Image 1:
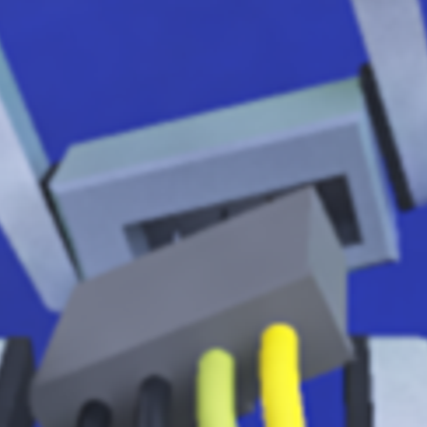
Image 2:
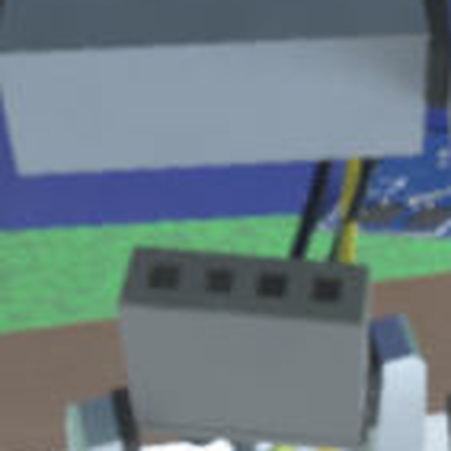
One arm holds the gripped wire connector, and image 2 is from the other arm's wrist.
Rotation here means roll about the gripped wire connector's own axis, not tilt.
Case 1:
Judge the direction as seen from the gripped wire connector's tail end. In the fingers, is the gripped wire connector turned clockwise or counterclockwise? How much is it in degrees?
Counterclockwise, 24 degrees
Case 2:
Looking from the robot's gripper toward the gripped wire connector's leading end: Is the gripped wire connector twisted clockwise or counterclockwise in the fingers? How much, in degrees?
Counterclockwise, 24 degrees
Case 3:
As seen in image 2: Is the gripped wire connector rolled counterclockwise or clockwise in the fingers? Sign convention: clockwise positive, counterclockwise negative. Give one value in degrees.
+24
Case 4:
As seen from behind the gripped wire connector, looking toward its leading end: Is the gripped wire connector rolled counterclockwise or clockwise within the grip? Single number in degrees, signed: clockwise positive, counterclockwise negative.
-24
